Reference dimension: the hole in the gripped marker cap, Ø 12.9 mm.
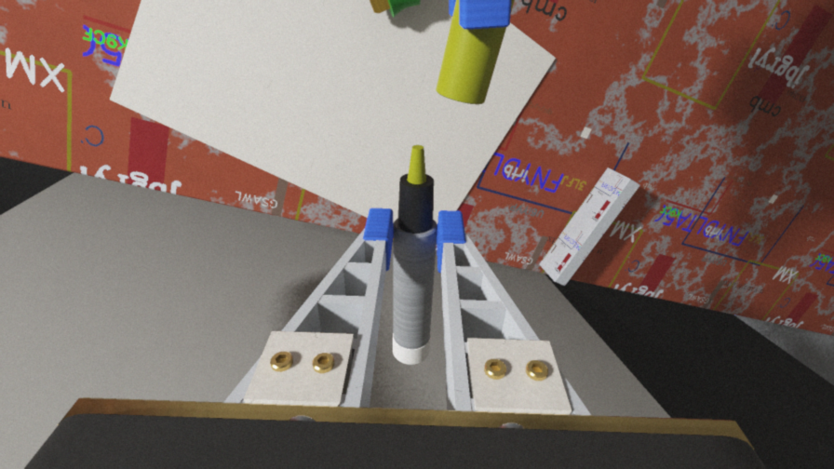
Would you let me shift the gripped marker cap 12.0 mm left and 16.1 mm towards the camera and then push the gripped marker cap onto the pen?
No. Tilt the gripped marker cap's tail end 10° left and 3° towards the camera, pivoting on its leading end. Then make that move, and push it straight on.
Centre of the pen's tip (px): x=417, y=147
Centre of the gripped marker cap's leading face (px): x=460, y=96
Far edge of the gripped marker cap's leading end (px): x=459, y=91
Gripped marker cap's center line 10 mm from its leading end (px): x=468, y=63
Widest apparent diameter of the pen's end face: 12 px
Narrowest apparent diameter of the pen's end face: 5 px
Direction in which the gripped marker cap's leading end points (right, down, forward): [-0.21, 0.83, 0.51]
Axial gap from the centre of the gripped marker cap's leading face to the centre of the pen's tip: 11.2 mm
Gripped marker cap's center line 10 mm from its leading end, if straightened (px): x=462, y=62
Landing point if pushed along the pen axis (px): x=457, y=130
